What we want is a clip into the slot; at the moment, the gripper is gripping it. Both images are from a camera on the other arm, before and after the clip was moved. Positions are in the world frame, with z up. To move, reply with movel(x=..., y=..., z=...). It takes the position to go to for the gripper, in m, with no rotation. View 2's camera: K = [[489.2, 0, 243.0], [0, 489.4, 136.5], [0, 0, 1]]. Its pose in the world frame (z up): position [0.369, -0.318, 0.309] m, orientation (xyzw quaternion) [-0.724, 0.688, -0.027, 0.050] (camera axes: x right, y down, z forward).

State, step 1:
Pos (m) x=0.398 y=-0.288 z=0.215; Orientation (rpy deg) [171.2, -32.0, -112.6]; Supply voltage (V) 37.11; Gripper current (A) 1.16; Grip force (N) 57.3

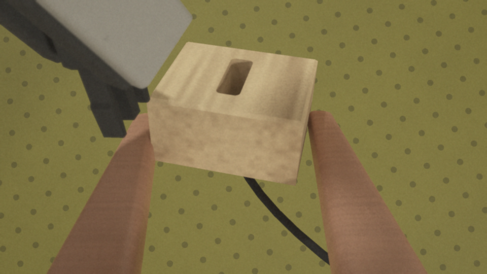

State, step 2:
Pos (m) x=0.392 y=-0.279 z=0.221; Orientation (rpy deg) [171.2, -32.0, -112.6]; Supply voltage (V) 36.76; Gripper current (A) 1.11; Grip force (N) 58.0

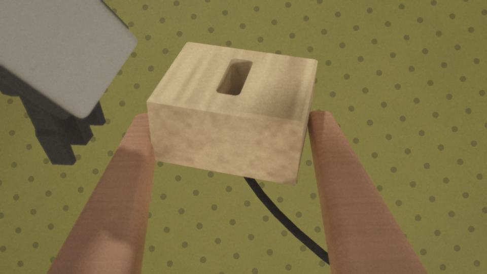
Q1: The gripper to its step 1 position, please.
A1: movel(x=0.398, y=-0.288, z=0.215)
